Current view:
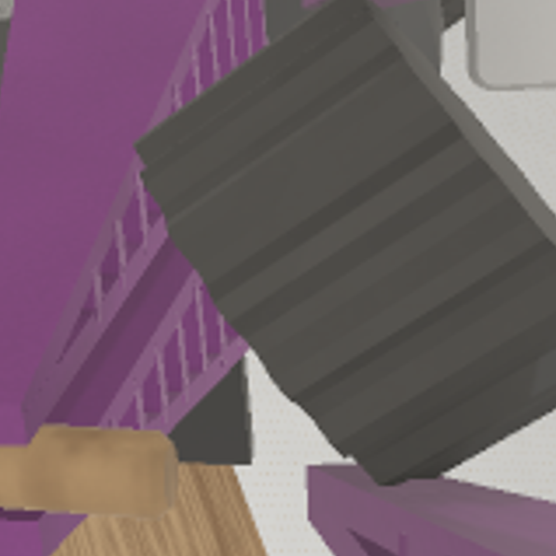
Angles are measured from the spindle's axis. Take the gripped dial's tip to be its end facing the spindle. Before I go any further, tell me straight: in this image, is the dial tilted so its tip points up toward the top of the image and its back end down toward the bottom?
No
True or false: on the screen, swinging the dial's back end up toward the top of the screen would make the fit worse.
True
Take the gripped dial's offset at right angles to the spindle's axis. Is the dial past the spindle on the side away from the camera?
No
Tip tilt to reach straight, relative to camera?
5° toward the camera.
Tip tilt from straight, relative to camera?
5° away from the camera.
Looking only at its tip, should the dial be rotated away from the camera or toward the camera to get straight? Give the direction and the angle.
Toward the camera, 5°
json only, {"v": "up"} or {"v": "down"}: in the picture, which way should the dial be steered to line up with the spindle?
{"v": "down"}
